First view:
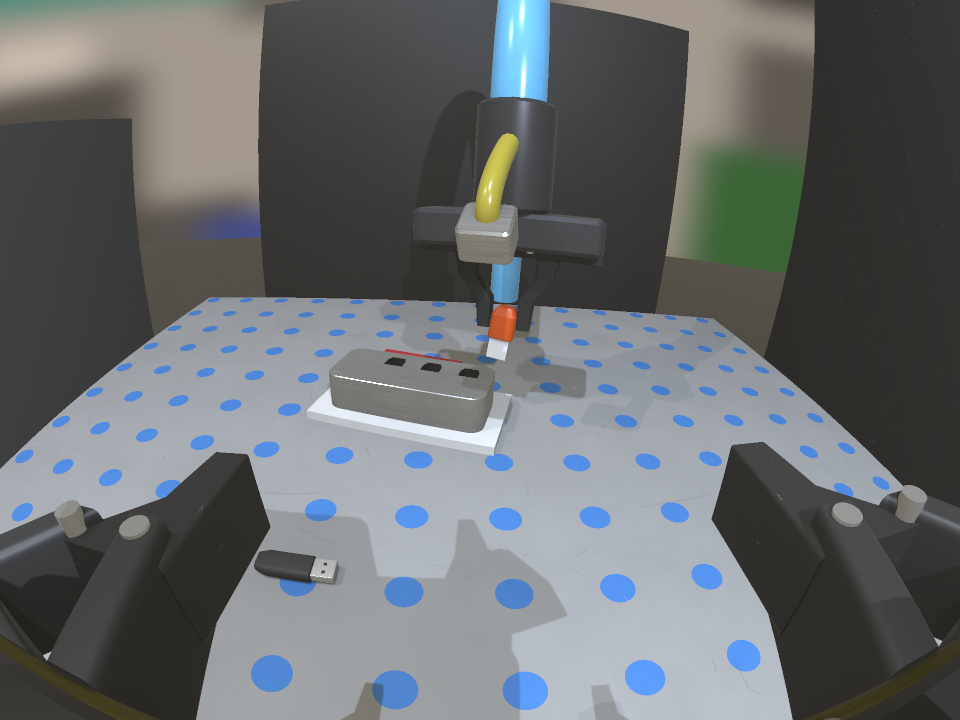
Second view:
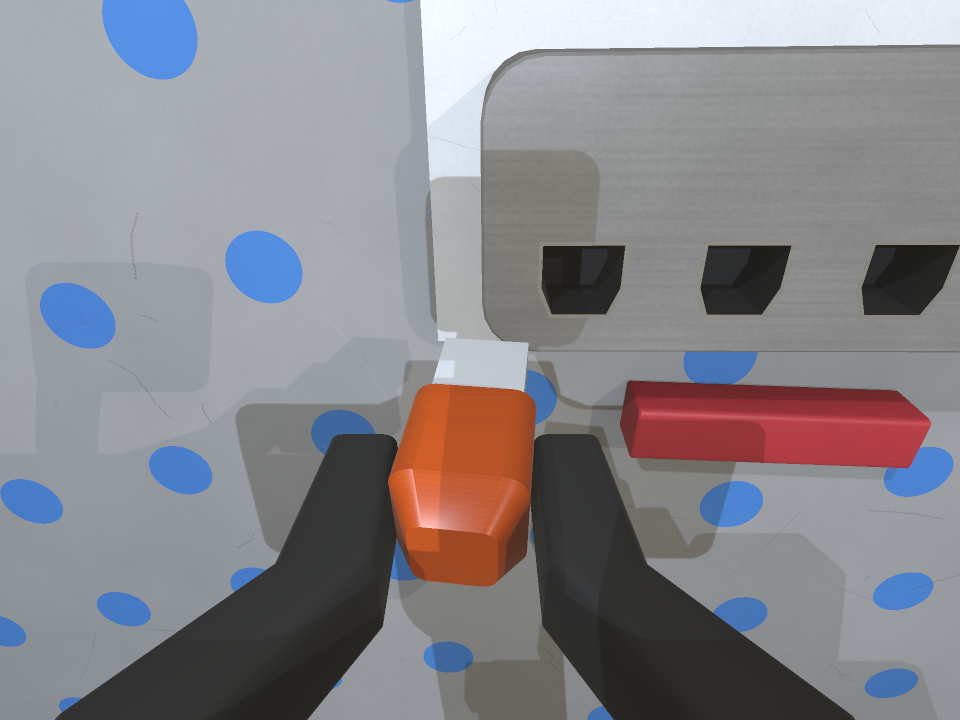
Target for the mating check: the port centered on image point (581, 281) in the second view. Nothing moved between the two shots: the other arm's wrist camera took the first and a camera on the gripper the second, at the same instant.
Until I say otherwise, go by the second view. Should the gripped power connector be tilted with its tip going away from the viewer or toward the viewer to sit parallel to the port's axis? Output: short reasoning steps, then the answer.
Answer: Tip at (487, 369)
30 mm back along its center line: (463, 500)
If it were straight, that would be at (484, 479)
The difference has a component of 20.8 px away from the viewer
At about 5.51 px/mm, that's 20.8 / 5.51 = 3.8 mm
Its rear end leans asin(3.8 / 30) = 7° that way, so its tip points toward the viewer
Final answer: away

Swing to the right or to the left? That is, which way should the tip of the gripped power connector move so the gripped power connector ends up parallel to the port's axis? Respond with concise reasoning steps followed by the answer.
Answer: Tip at (487, 369)
30 mm back along its center line: (463, 500)
If it were straight, that would be at (484, 479)
The difference has a component of 25.8 px to the left
At about 7.08 px/mm, that's 25.8 / 7.08 = 3.6 mm
Its rear end leans asin(3.6 / 30) = 7° that way, so its tip points to the right
Final answer: left

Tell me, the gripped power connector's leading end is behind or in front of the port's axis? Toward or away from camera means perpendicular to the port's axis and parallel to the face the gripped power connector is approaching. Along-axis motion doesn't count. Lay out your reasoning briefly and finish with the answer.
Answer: The second view: tip at (487, 369), port at (581, 281)
The first view: tip at (496, 356), port at (469, 373)
Let g be the gap along the axis, d the offset away from the second view's camera, and s the offset to the right in the second view
s ≈ -19.4 mm
In the second view it looks 9.3 mm out along the axis: 0.39 g + 0.9 d + 0.21 s = 9.3
In the first view it looks 13.9 mm out along the axis: 0.89 g + 0.45 d + 0.02 s = 13.9
Solving: g = 10.9 mm, d = 10.1 mm
Final answer: behind
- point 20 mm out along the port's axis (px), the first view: (471, 348)
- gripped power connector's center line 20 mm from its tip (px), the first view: (502, 331)
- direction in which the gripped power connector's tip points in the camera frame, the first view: [-0.19, 0.93, 0.30]
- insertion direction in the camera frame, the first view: [-0.06, 0.91, 0.42]
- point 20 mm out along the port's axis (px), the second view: (597, 328)
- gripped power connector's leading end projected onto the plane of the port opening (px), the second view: (487, 341)
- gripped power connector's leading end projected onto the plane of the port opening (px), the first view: (495, 369)
